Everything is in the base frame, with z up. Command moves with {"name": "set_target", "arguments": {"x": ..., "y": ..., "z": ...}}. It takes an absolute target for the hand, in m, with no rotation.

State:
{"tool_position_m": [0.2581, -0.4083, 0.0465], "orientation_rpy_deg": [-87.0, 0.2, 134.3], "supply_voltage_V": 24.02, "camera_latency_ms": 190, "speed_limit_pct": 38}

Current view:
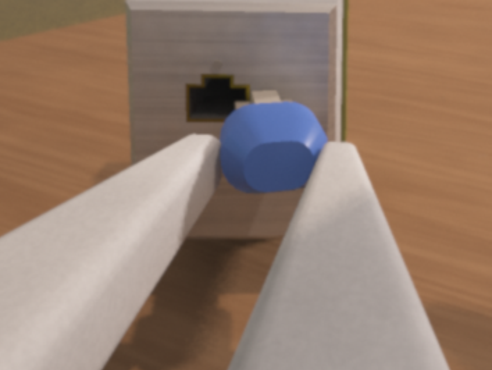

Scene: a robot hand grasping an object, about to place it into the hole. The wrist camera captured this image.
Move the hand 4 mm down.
{"name": "set_target", "arguments": {"x": 0.2581, "y": -0.4083, "z": 0.0425}}
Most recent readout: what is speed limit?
38%
